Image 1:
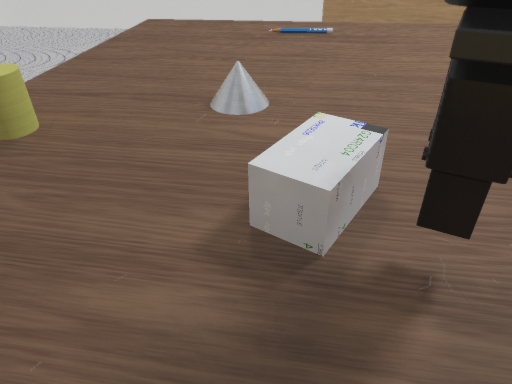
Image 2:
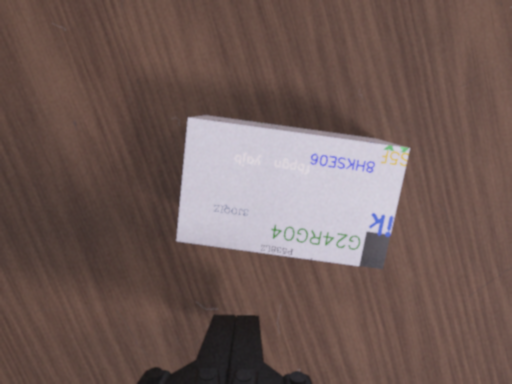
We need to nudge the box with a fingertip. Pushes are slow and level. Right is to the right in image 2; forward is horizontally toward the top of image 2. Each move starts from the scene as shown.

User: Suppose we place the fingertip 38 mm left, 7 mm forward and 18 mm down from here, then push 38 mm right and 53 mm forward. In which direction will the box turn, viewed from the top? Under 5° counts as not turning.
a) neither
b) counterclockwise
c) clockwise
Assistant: c

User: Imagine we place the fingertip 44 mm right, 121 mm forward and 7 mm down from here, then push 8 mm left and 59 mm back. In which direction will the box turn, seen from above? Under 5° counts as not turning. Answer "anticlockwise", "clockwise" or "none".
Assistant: clockwise

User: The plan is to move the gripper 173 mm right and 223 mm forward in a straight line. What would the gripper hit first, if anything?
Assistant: The box

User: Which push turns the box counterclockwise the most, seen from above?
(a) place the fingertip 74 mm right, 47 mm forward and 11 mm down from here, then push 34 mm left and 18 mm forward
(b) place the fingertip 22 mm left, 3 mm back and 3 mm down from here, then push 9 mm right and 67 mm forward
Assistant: (a)

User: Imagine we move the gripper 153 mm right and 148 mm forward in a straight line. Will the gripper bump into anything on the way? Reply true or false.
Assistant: true

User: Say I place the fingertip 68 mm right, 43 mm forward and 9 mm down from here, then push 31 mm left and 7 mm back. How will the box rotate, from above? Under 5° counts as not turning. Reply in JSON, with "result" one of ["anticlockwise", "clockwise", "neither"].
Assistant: {"result": "clockwise"}

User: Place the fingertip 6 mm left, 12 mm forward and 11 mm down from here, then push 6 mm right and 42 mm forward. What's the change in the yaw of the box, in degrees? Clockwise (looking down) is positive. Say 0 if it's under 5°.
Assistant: 25
